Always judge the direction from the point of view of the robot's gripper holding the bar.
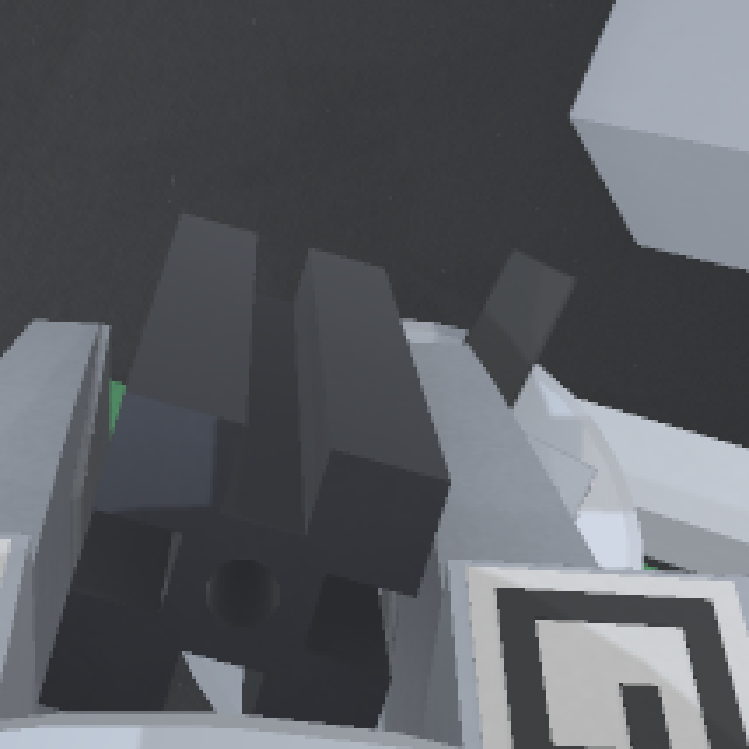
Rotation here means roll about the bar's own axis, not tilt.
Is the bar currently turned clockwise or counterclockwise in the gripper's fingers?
clockwise
